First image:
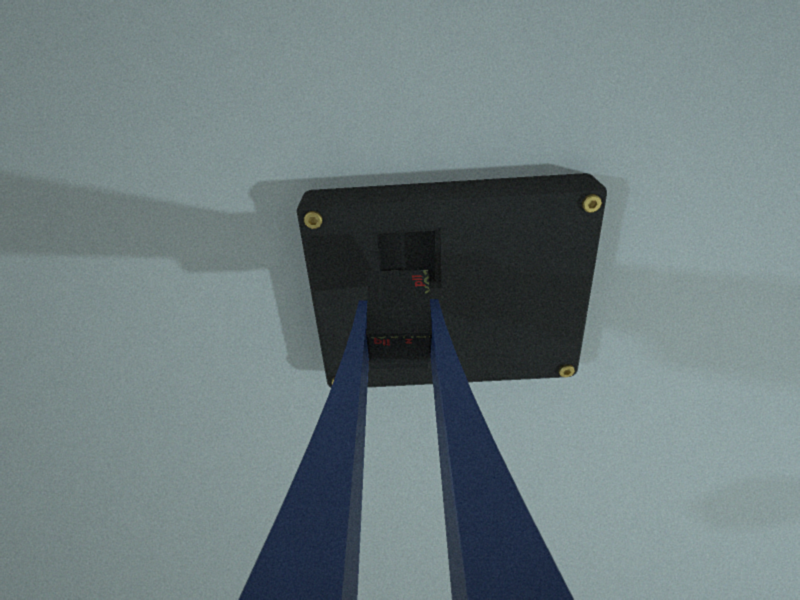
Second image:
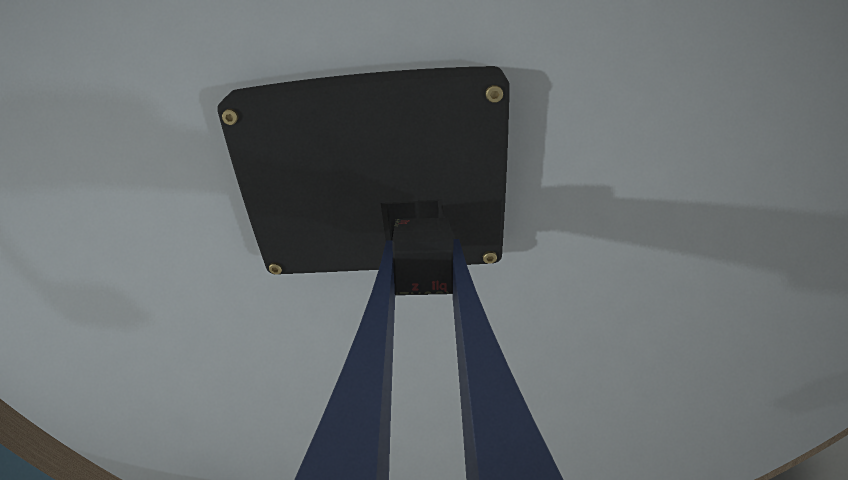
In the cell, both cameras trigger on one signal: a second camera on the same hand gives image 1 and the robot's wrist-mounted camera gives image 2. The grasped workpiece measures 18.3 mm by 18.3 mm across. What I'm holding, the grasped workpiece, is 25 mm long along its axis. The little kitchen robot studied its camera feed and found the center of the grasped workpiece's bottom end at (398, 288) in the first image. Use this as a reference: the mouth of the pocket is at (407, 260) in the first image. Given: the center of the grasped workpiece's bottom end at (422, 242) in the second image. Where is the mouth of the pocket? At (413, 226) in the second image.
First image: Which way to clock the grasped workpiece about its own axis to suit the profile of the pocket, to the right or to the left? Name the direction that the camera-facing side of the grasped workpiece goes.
left

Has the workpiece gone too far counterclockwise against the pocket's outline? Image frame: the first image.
No

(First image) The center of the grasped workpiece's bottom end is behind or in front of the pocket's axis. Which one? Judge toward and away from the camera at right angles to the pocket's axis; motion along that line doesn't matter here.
behind

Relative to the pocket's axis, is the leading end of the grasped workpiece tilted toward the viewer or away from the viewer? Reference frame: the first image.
toward

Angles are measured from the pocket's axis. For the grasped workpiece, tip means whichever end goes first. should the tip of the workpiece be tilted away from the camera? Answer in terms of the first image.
yes

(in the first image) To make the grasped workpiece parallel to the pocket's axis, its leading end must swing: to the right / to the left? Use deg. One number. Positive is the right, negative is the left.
-0.5
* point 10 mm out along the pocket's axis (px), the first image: (408, 274)
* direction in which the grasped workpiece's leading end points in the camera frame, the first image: [-0.01, -0.78, 0.63]
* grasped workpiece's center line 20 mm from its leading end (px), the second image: (423, 263)
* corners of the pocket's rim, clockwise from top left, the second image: (385, 206), (438, 203), (440, 244), (391, 247)
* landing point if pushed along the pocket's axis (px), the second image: (421, 219)
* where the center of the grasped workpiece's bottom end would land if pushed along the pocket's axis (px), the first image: (398, 268)
